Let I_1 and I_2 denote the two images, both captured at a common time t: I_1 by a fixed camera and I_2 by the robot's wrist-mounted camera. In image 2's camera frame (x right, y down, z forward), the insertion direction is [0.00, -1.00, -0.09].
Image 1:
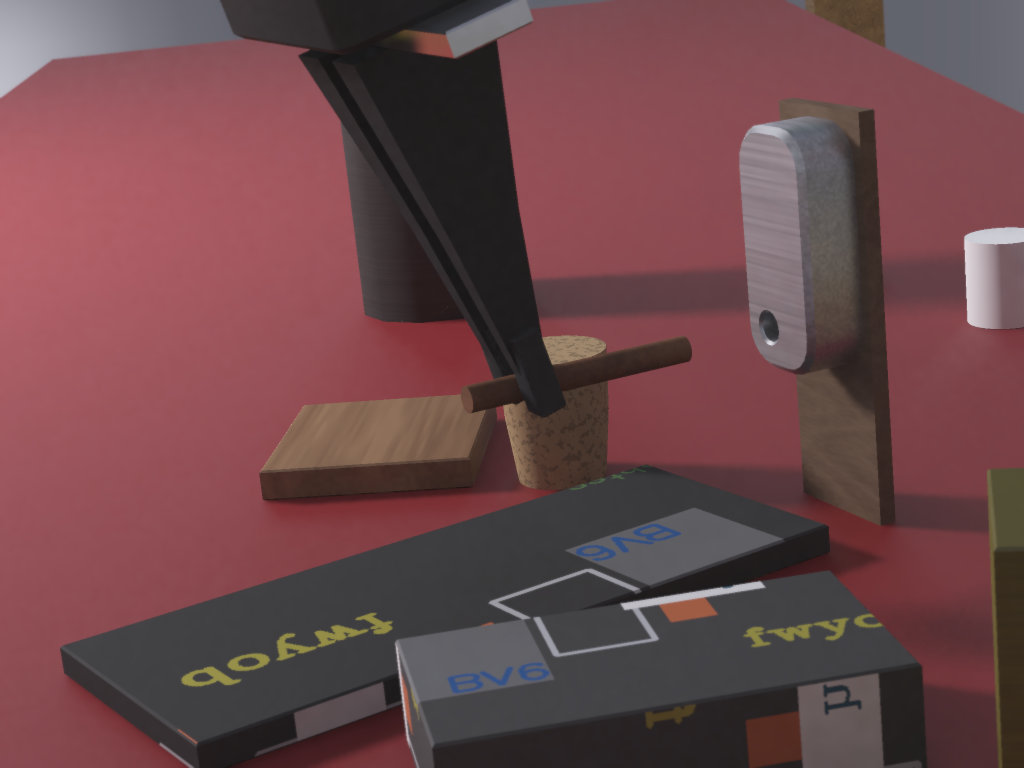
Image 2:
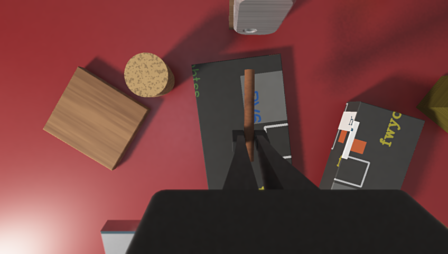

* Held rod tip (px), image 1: [685, 348]
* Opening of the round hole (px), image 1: [768, 327]
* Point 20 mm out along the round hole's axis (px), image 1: [702, 342]
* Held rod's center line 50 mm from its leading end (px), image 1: [507, 390]
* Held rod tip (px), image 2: [249, 70]
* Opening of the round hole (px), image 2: [249, 30]
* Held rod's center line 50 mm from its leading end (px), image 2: [249, 144]
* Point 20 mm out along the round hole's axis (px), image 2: [249, 62]
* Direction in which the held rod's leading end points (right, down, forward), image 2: [0.00, -1.00, -0.09]
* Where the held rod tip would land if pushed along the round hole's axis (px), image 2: [250, 30]
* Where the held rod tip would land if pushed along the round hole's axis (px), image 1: [769, 329]
